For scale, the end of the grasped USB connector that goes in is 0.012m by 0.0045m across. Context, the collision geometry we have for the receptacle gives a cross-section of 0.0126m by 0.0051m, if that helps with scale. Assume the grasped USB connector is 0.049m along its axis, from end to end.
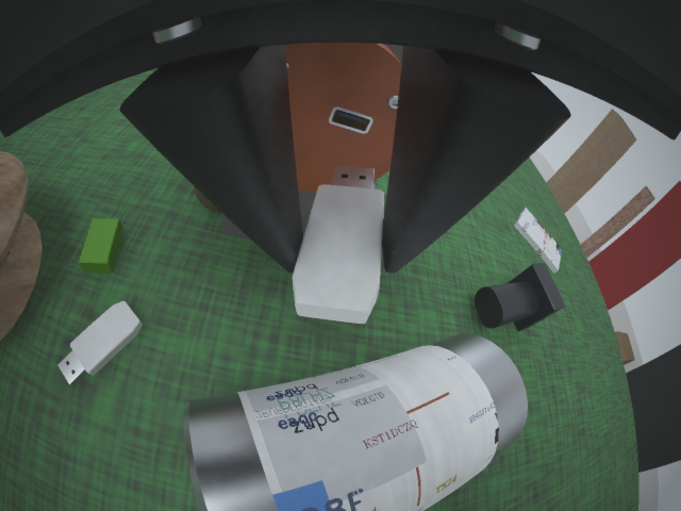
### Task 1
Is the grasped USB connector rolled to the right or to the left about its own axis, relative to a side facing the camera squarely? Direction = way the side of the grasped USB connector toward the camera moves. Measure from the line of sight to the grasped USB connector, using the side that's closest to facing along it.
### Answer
Left

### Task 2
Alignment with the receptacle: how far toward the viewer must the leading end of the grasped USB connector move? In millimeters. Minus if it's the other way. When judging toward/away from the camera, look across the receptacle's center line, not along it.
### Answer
8.4

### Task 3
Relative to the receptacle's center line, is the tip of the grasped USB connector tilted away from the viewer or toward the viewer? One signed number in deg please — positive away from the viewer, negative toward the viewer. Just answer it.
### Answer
4

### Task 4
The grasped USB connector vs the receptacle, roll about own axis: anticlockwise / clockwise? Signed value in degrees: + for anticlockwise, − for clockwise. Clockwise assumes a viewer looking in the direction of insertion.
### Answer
20

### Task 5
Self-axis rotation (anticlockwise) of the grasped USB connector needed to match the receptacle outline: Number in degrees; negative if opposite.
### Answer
-20

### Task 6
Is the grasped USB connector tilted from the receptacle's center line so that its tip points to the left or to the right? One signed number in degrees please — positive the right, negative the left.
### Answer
9

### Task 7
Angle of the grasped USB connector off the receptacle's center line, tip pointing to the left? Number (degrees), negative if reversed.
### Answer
-9

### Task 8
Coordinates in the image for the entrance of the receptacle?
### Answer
[350, 120]

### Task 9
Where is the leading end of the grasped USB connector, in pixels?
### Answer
[355, 172]

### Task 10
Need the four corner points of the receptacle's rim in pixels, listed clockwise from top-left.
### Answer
[336, 109], [370, 120], [365, 131], [331, 121]

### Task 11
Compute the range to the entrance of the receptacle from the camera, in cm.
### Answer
10.4 cm

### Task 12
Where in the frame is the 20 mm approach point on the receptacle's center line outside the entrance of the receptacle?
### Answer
[354, 152]

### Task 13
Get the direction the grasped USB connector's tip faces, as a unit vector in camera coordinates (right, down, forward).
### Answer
[0.14, -0.79, 0.60]

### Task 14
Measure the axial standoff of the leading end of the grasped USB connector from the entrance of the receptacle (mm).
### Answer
18.9

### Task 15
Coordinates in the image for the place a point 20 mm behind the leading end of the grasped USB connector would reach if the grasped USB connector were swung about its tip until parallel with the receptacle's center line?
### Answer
[359, 218]

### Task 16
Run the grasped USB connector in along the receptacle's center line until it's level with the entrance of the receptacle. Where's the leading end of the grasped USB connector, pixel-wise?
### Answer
[351, 140]
